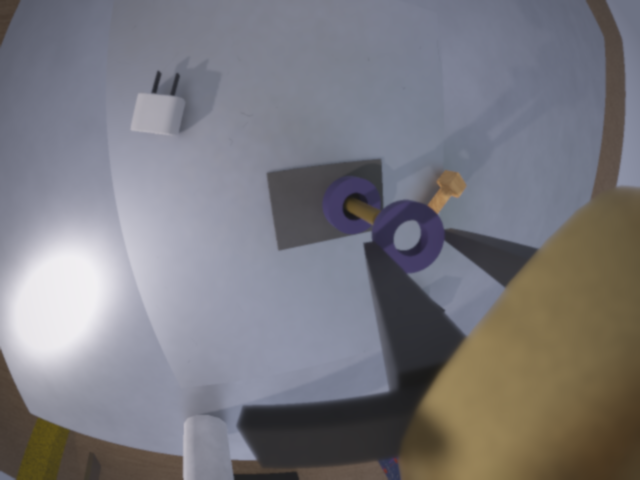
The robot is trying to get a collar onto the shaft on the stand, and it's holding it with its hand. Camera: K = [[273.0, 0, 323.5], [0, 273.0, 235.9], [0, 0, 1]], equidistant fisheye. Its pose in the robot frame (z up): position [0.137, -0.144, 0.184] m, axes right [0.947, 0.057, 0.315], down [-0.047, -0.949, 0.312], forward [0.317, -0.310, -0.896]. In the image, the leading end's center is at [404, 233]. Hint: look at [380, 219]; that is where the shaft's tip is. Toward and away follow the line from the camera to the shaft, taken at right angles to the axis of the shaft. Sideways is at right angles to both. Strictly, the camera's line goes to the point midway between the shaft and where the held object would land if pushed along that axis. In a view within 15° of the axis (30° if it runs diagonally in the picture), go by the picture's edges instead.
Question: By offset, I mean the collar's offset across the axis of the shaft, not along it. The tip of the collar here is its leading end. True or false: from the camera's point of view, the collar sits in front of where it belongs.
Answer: False
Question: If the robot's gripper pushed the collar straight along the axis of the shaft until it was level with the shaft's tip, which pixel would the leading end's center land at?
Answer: [396, 229]
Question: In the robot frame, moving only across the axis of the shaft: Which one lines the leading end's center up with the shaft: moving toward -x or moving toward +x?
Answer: -x
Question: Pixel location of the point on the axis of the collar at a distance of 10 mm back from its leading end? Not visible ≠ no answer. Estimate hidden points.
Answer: [409, 237]
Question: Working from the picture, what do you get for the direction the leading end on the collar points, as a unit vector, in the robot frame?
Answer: [0.32, -0.10, -0.94]
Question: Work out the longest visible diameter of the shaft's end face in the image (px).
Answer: 17 px
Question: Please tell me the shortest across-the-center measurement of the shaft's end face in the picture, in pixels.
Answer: 14 px
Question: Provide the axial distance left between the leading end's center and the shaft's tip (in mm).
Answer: 8.8 mm
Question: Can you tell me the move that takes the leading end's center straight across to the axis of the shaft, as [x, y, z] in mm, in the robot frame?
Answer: [-13.0, 6.6, 0.0]
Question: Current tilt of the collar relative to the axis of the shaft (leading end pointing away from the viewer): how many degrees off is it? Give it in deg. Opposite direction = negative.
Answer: 19
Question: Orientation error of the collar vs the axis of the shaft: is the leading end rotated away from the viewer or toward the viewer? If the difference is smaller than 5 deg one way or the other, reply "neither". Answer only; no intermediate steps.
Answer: away
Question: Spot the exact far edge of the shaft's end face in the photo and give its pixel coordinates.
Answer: [386, 222]
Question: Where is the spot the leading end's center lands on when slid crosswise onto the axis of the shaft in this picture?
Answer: [387, 223]
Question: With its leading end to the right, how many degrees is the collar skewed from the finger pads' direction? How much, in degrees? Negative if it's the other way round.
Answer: 0
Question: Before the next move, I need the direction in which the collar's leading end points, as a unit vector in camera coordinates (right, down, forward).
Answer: [0.00, -0.22, 0.98]
